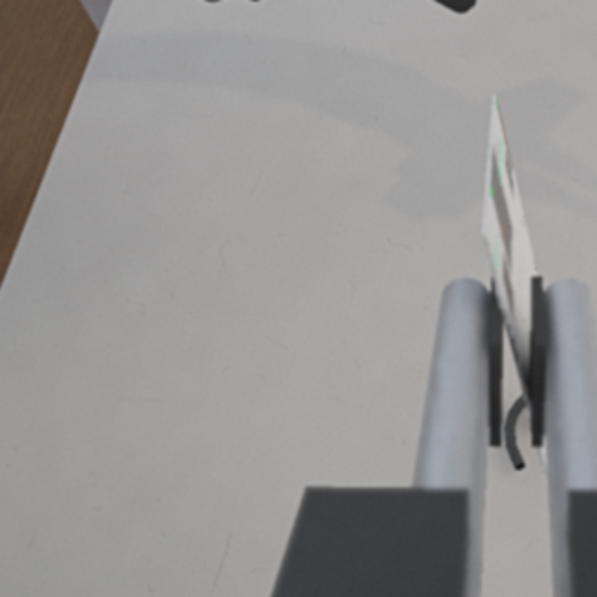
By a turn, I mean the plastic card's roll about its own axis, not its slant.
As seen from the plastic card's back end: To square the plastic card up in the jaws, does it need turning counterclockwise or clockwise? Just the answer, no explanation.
clockwise

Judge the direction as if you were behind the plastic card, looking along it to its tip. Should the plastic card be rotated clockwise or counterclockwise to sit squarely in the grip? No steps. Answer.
clockwise

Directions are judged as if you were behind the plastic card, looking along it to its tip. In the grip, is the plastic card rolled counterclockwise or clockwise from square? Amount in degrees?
counterclockwise, 13°
